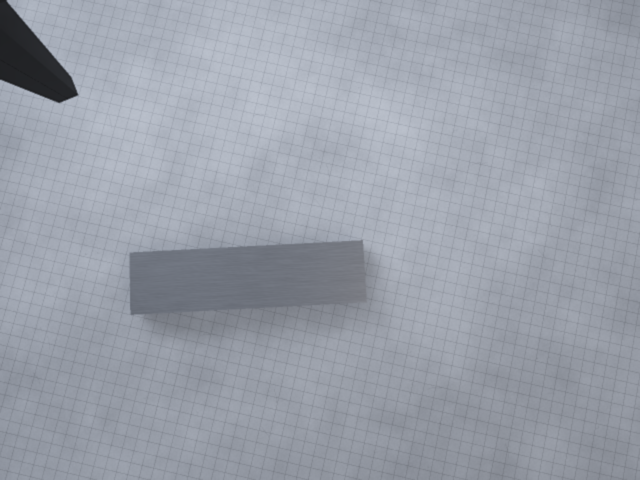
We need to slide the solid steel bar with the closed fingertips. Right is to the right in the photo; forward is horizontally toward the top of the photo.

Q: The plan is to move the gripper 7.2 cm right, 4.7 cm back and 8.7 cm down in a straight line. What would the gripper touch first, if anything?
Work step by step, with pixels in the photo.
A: Path of the gripper's tip: (66, 91) to (232, 205)
Height above the table: 9.4 cm to 0.7 cm
Nothing is in the way.
Answer: Nothing
